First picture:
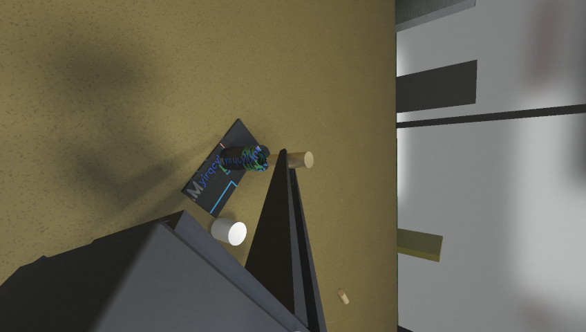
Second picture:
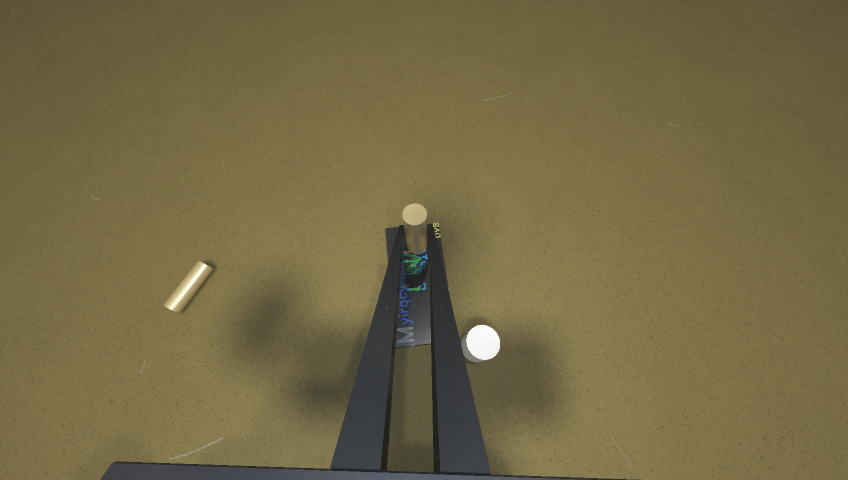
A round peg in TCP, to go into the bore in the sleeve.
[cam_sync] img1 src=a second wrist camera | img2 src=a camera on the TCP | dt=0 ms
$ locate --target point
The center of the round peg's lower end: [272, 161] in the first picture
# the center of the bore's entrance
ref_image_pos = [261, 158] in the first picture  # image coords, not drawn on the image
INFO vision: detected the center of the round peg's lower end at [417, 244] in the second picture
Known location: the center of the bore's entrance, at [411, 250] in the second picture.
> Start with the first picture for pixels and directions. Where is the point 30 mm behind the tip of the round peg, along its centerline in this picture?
[303, 160]
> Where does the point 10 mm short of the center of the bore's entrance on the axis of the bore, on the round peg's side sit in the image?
[271, 158]
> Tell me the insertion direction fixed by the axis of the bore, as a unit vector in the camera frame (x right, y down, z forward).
[-0.78, -0.02, 0.62]
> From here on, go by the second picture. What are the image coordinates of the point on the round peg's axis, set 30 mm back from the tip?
[415, 219]
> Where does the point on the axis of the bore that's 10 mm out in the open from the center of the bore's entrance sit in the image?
[411, 243]
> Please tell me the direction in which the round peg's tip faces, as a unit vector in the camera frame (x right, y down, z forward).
[0.05, 0.40, 0.91]
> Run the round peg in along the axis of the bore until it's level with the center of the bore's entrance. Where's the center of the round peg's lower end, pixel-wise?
[416, 251]
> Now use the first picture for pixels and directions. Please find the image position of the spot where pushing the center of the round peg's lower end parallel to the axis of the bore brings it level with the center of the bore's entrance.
[263, 161]
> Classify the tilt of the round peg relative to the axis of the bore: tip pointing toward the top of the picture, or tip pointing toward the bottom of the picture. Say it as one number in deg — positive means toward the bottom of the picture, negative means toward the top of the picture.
2
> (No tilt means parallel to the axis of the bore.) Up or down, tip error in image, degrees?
Down 2°
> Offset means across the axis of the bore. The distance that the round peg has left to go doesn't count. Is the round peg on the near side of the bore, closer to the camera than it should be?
No
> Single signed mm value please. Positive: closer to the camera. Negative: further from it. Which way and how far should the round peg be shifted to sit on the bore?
1.8
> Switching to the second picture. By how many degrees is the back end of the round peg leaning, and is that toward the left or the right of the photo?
3°, toward the left.
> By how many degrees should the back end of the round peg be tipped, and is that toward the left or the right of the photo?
3°, toward the right.
